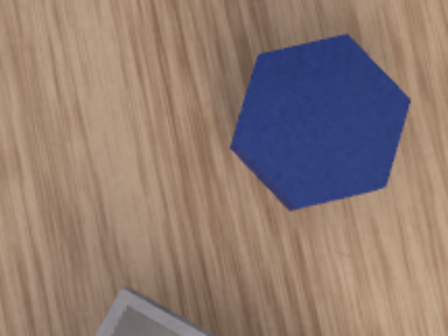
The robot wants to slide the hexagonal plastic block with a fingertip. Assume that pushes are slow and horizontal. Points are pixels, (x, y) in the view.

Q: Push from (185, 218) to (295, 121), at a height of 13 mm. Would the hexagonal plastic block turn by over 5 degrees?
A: Yes
